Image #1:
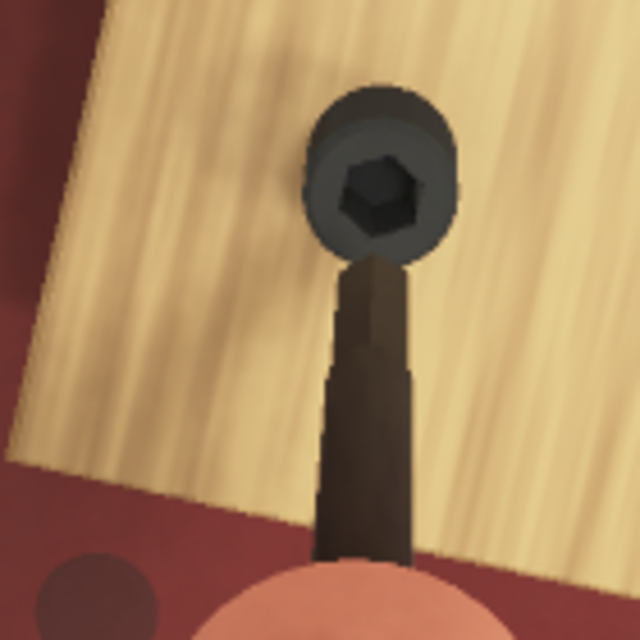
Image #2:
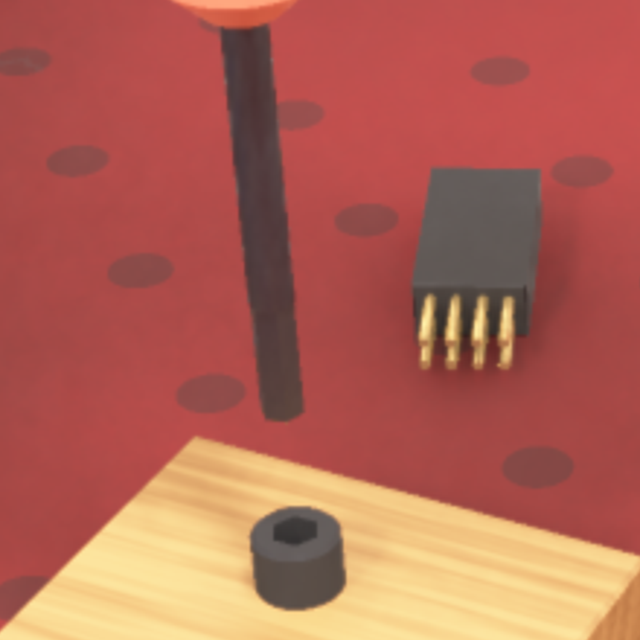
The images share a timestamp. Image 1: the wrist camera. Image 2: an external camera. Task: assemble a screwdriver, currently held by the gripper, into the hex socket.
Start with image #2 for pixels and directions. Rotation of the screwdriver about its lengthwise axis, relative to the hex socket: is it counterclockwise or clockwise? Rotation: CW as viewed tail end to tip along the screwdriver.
counterclockwise
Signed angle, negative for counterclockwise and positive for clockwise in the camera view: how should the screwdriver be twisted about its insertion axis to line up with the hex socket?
13°
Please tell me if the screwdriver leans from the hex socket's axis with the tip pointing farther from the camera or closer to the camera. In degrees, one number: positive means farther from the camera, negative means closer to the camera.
0
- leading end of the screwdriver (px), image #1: [373, 290]
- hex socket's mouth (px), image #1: [380, 197]
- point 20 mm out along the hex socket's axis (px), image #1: [373, 374]
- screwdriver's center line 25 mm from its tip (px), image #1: [361, 567]
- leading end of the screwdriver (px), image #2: [282, 412]
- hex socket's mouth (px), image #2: [295, 530]
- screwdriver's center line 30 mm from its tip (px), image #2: [247, 59]
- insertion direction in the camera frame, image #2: [0.00, 0.80, 0.60]
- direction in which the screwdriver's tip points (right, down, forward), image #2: [0.00, 0.80, 0.60]
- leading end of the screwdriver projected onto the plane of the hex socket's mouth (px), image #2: [294, 528]
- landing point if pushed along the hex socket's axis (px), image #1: [377, 199]
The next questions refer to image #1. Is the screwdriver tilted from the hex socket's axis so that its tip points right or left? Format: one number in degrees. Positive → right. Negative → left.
0
